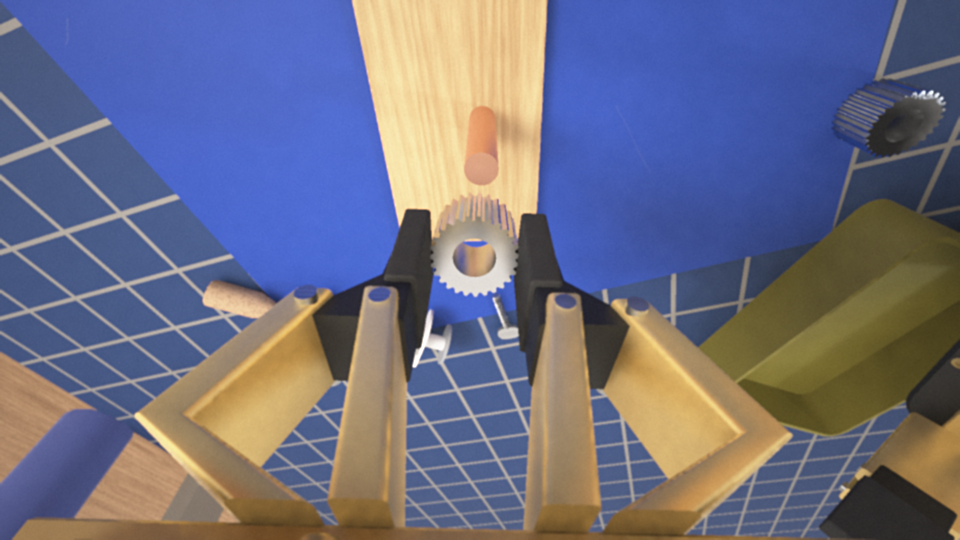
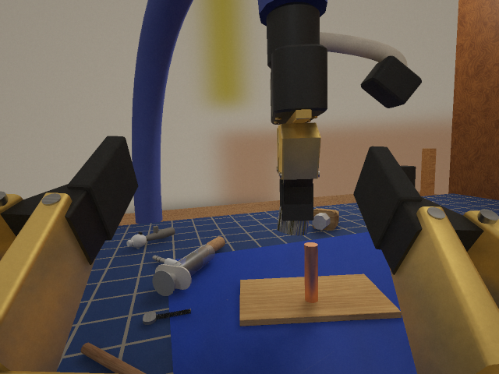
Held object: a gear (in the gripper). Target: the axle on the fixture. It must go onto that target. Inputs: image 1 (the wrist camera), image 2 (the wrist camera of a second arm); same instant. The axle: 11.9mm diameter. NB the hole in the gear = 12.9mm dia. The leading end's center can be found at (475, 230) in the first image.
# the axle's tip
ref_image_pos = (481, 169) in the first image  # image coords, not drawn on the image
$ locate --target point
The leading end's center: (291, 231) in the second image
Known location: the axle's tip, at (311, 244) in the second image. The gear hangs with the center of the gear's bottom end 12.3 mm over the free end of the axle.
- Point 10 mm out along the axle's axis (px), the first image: (481, 182)
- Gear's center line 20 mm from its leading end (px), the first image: (474, 258)
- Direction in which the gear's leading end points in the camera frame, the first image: [0.01, -0.50, 0.86]
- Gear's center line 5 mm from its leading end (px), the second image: (292, 225)
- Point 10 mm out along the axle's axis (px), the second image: (310, 233)
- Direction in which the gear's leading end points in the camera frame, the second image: [-0.12, 0.99, 0.13]
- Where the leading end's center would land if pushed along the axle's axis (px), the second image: (292, 244)
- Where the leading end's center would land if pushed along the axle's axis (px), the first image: (476, 212)
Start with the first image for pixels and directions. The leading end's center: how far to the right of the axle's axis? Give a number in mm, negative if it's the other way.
-1.3
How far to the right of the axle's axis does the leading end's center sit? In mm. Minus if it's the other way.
-1.3
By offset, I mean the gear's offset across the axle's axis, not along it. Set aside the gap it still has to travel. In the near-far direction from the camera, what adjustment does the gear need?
Move it nearer the camera.
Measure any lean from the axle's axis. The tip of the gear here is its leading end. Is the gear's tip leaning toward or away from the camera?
It's leaning away from the camera.
